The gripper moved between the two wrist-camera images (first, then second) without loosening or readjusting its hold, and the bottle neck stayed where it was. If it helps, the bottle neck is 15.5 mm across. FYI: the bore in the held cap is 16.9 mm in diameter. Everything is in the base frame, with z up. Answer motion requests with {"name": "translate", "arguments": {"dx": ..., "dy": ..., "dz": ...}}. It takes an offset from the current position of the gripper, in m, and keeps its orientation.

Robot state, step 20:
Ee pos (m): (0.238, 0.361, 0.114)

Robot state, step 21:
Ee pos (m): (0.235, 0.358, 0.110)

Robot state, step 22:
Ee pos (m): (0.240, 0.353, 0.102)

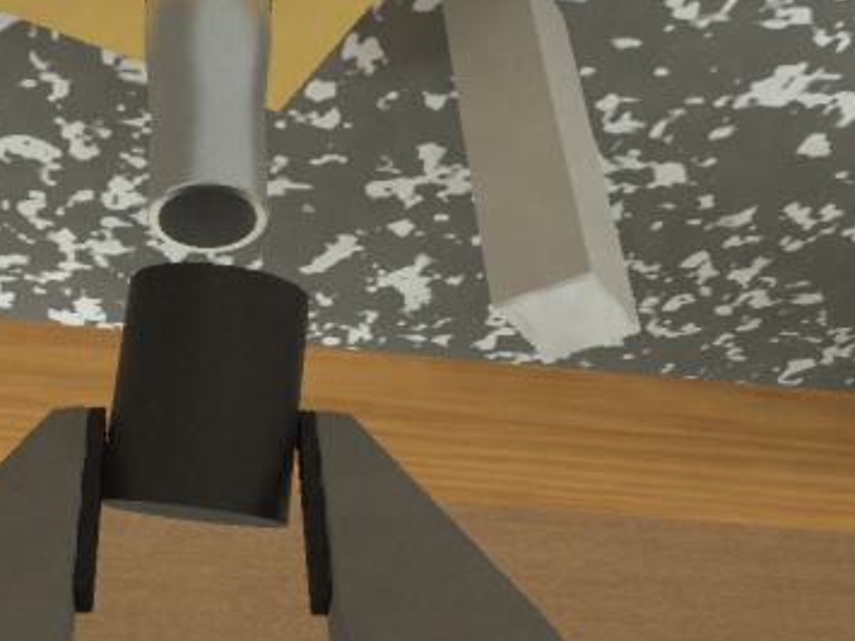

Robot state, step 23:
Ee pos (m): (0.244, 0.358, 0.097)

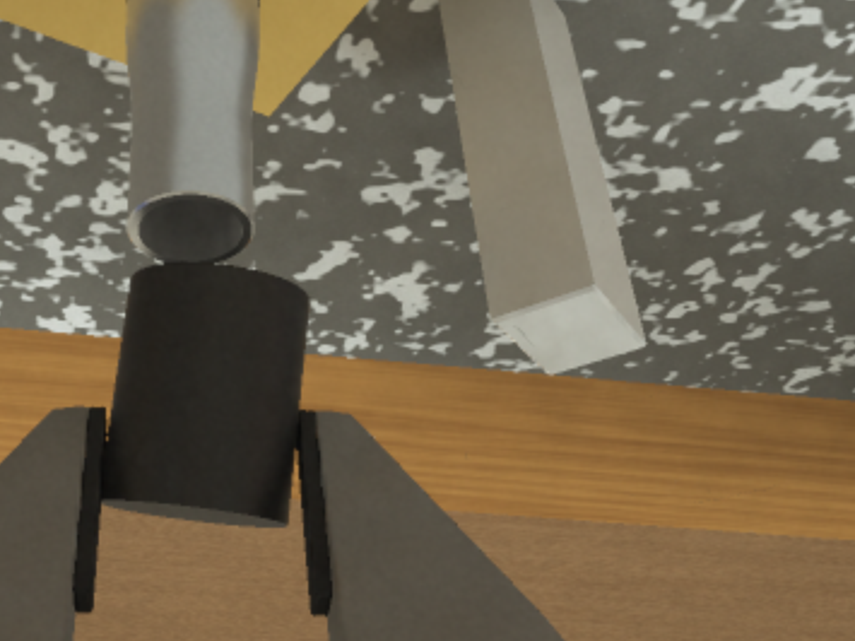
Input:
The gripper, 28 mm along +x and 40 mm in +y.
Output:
{"name": "translate", "arguments": {"dx": 0.028, "dy": 0.040, "dz": 0.000}}
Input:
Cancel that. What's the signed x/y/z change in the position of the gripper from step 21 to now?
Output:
(0.009, 0.000, -0.013)
